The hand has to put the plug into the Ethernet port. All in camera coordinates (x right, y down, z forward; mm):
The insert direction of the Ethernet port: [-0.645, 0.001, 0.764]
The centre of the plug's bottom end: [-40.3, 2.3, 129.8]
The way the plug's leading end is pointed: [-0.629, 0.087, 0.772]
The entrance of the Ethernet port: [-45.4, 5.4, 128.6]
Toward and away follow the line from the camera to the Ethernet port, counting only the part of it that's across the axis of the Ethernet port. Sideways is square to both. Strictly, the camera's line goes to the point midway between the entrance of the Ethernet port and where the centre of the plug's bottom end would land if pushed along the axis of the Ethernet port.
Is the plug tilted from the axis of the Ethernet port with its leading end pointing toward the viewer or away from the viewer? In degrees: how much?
away, 1.3°

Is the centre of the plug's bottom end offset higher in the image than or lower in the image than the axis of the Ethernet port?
higher

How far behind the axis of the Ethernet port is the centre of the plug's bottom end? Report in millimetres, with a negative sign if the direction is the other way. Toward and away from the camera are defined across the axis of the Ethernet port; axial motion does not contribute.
+4.4
